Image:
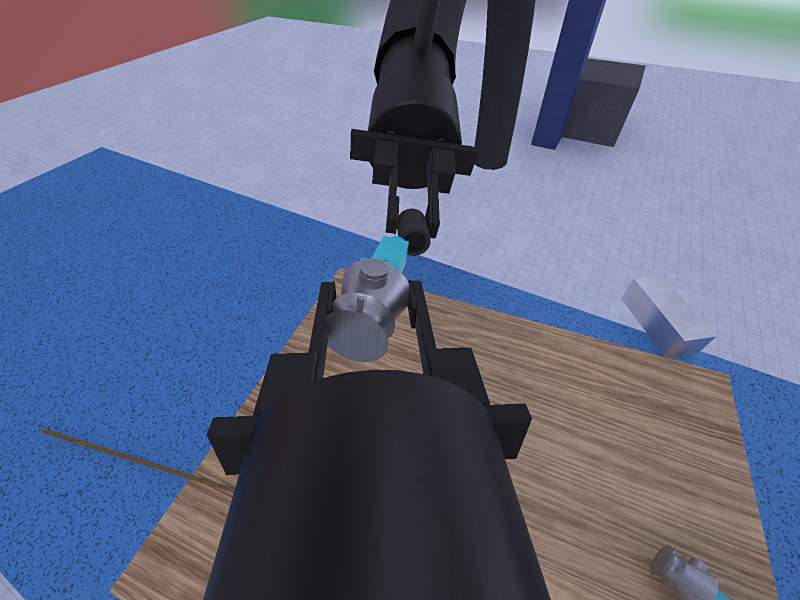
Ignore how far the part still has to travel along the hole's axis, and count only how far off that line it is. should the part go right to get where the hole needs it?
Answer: yes

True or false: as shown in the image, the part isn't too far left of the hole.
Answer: False

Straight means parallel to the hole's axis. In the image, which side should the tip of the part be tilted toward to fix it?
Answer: Left

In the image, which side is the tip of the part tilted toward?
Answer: Right

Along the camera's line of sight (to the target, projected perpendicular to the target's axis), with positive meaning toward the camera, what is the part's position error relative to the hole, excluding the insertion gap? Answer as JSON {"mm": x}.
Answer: {"mm": 1.9}

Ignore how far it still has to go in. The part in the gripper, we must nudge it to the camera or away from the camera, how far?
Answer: Away from the camera, 1.9 mm.

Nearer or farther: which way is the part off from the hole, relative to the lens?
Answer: Nearer

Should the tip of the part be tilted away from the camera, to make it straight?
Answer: No

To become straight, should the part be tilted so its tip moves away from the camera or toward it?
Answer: It should be tilted so its tip moves toward the camera.

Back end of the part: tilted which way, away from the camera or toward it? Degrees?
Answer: Toward the camera, 4°
